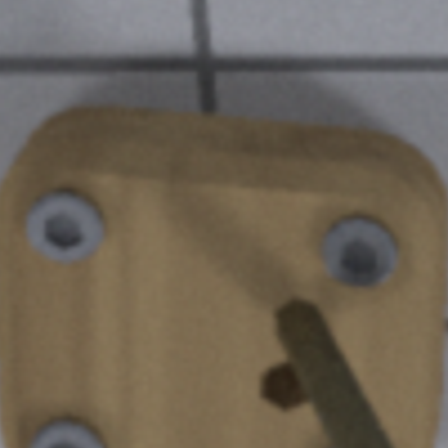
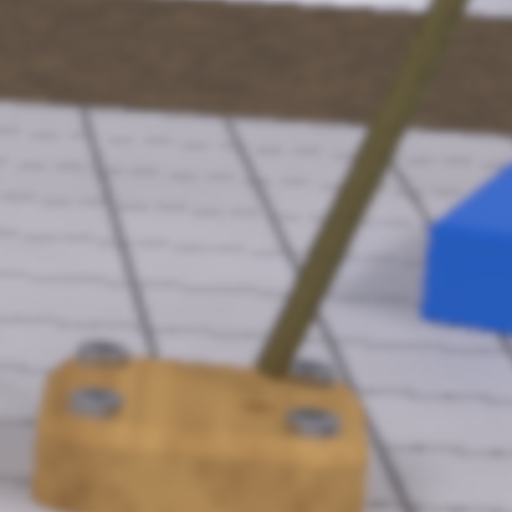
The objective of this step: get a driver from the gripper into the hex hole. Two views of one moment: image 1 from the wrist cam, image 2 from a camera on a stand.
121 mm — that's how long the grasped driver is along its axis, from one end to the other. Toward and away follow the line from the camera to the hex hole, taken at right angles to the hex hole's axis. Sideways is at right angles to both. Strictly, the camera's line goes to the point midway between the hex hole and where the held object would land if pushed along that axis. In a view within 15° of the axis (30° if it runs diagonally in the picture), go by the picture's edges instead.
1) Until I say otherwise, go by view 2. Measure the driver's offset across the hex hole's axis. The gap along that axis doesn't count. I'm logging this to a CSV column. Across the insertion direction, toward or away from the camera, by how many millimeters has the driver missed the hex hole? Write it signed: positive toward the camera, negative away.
-6
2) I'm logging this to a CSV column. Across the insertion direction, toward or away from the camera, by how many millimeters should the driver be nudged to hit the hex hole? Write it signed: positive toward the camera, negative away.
6
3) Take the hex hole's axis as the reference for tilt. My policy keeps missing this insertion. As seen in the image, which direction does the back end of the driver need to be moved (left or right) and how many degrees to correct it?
Left, 20 degrees
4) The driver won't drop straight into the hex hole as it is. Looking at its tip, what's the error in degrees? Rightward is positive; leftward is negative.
-20°
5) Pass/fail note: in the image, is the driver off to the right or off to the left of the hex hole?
Off to the right
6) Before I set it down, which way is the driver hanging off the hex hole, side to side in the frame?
Right
